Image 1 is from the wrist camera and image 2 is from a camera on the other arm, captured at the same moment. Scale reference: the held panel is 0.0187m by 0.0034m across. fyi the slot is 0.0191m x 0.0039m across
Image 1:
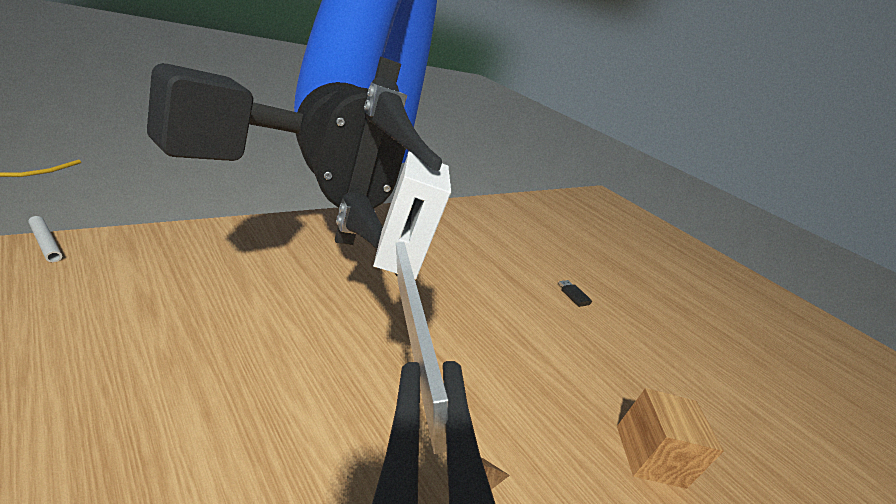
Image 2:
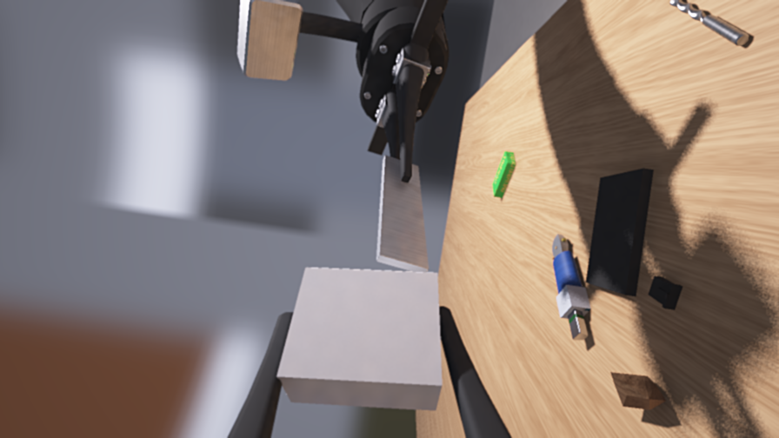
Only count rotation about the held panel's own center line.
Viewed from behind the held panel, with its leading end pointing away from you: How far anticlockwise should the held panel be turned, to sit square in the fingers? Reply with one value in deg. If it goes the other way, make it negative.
0
